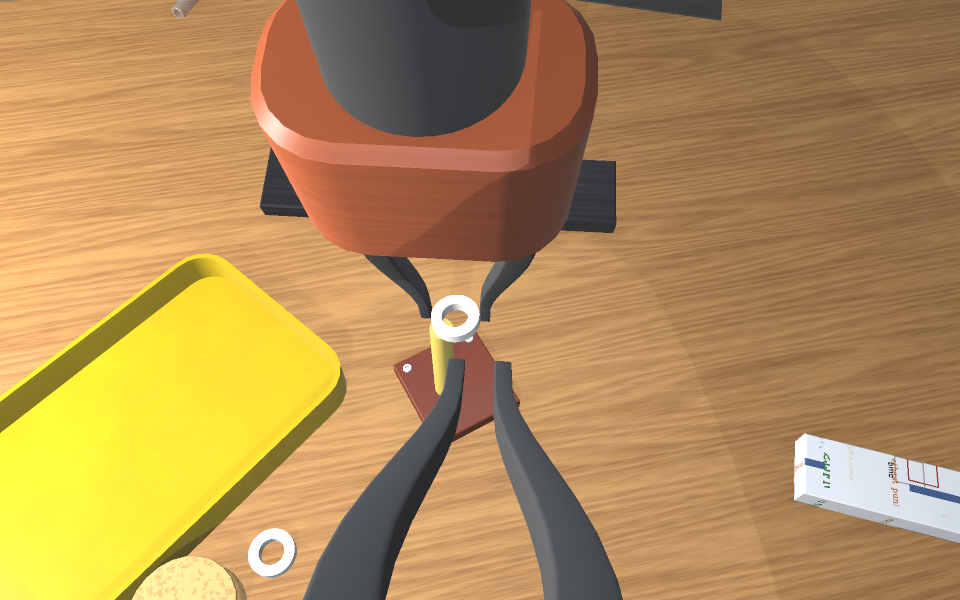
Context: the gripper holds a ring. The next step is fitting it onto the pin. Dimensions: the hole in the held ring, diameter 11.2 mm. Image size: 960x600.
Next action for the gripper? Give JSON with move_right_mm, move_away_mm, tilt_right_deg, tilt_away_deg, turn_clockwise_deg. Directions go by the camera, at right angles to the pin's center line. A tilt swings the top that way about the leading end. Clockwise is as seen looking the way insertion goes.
{"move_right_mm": -6.5, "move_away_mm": -0.3, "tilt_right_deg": 6, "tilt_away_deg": -1, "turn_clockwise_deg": 0}

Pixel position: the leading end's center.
(456, 321)

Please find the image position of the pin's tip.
(441, 328)

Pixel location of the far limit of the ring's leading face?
(455, 301)

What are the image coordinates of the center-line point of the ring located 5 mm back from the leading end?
(455, 315)

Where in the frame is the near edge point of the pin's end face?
(441, 339)

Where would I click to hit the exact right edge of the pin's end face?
(453, 327)

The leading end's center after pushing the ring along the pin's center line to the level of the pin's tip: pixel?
(456, 327)

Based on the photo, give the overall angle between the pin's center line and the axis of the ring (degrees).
6°
